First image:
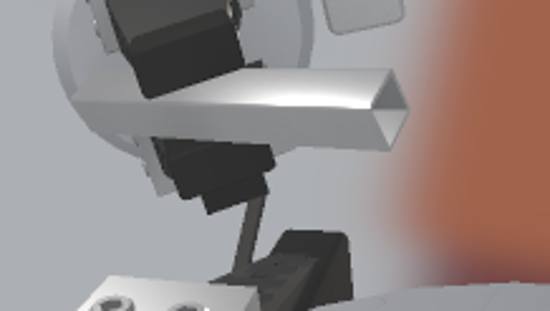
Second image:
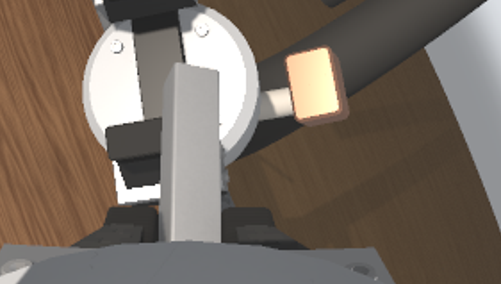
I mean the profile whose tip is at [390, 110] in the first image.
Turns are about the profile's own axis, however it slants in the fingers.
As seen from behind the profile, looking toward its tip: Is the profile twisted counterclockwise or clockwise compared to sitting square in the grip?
Clockwise

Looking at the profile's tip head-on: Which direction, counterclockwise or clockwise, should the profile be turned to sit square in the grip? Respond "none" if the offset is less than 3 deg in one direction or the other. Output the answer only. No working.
Clockwise
